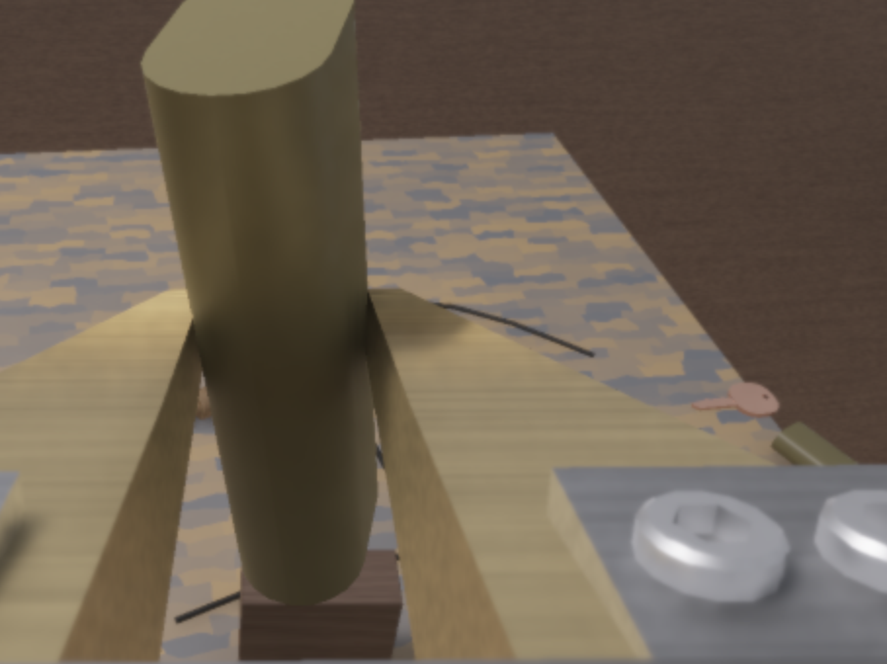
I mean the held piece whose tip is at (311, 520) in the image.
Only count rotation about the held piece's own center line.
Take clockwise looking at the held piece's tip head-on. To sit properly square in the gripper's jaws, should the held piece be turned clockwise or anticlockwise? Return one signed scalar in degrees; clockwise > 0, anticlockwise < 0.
13
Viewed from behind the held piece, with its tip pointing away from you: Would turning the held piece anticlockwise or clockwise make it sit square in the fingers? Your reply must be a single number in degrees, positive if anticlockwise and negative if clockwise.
13
